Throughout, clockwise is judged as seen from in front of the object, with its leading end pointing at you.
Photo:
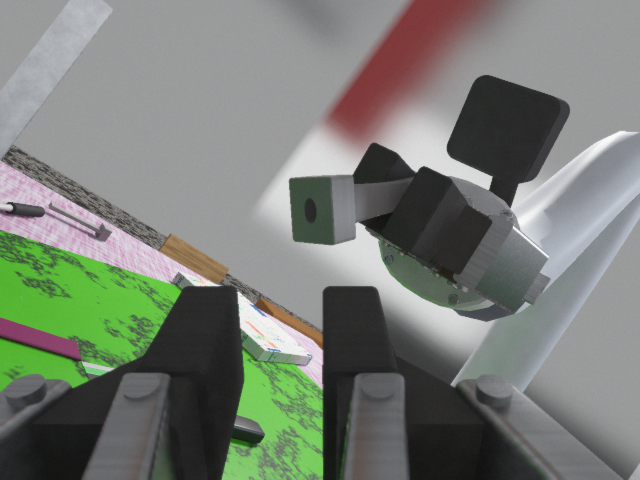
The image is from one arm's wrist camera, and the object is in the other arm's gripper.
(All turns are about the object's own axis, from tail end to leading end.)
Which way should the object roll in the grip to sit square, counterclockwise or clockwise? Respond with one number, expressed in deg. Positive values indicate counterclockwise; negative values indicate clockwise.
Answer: -25.5
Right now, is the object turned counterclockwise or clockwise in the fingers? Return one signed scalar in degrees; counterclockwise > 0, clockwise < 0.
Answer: 25.5
